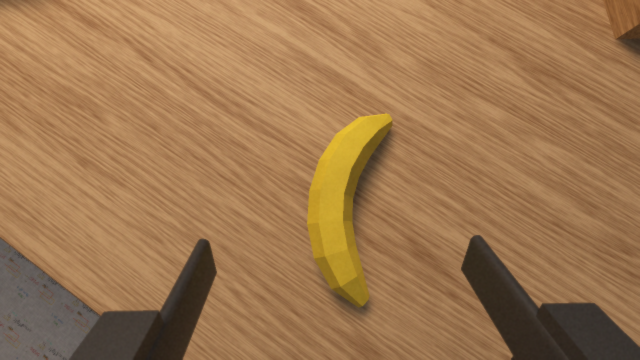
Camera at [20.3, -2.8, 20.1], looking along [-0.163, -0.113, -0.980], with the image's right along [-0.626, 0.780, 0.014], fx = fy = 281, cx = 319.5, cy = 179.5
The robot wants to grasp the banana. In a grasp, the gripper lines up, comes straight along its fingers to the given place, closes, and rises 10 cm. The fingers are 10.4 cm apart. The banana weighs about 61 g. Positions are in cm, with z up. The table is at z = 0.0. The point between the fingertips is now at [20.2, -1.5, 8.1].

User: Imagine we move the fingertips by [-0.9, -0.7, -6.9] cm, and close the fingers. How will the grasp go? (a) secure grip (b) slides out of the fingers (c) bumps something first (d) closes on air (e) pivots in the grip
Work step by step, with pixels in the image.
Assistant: Open fingertips: [253, 232] and [410, 230]
Their height above the table: 1.2 cm
Way in: clear.
The fingers overlap it by 2.2 cm from their tips.
Width at the pads: 3.1 cm
Once gripped, the pads press on it about 10° from head-on.
Weight: about 61 g
Center of mass: [342, 196]
The pads can hold that.
Answer: a

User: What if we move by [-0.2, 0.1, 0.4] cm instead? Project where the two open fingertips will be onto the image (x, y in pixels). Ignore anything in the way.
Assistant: [215, 254] and [474, 251]

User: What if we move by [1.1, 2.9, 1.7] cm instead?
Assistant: [236, 346] and [545, 340]
